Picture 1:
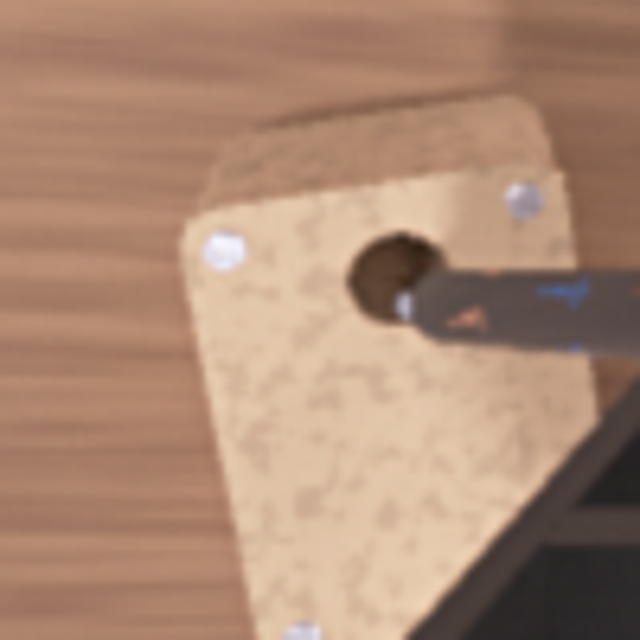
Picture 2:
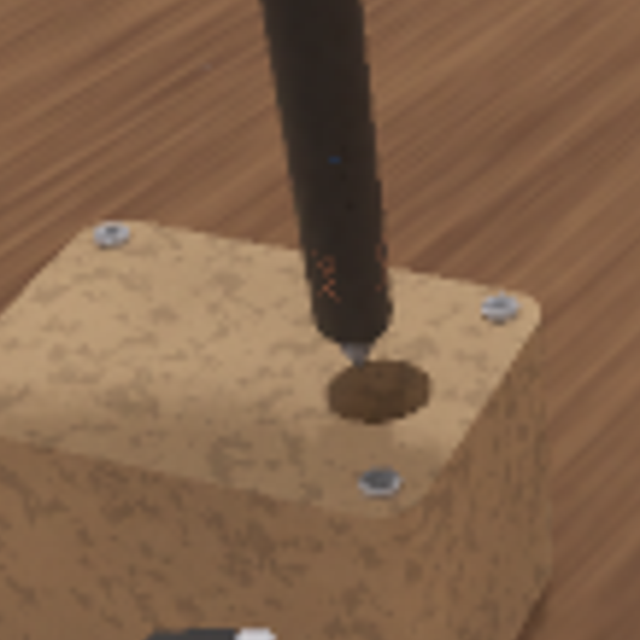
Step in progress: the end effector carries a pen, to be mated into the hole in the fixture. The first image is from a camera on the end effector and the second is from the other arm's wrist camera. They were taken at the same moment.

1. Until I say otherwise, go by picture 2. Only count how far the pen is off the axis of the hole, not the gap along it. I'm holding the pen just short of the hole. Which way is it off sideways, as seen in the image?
Left.
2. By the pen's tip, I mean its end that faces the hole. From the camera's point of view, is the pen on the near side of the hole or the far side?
The far side.
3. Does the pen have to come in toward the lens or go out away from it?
in
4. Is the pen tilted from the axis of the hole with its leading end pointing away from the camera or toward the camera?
away
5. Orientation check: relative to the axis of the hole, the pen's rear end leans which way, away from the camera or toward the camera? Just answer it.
toward
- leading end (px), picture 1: (397, 305)
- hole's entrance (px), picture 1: (399, 279)
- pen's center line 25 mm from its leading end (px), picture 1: (477, 308)
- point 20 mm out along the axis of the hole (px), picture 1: (398, 329)
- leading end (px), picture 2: (360, 366)
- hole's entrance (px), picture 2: (378, 390)
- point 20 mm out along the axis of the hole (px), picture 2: (365, 260)
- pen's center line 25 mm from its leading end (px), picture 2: (347, 273)
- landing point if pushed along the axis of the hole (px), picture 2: (361, 384)
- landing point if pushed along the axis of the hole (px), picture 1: (397, 298)
